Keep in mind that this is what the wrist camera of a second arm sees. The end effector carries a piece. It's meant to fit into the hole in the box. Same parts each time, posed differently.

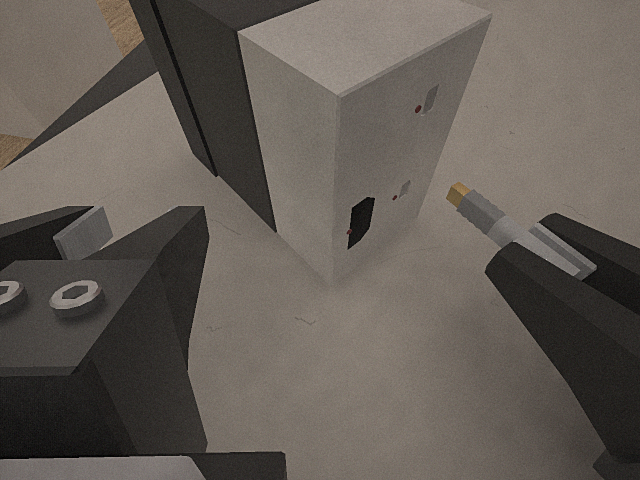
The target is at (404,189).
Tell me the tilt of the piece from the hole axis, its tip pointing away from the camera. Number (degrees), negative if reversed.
+5
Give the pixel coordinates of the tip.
(452,189)
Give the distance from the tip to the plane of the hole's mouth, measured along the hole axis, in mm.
11.8 mm

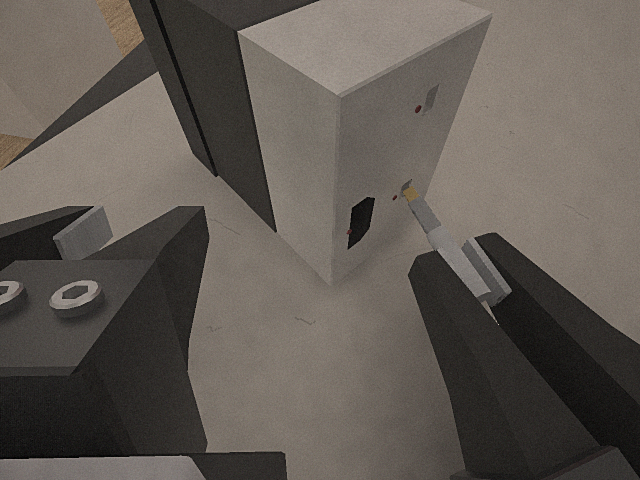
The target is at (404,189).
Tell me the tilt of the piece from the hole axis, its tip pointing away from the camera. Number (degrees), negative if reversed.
+14
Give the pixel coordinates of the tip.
(409,192)
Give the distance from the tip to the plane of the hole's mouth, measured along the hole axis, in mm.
2.0 mm

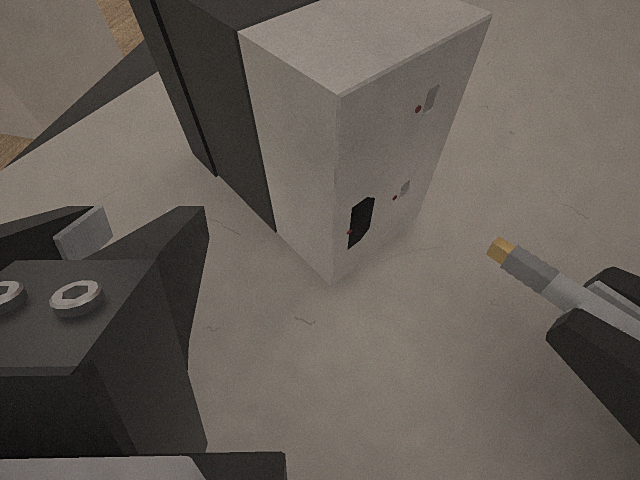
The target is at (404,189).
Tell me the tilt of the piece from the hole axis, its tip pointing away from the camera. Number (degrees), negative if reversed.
+4
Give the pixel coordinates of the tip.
(492,245)
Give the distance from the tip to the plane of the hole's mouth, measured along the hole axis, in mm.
32.7 mm
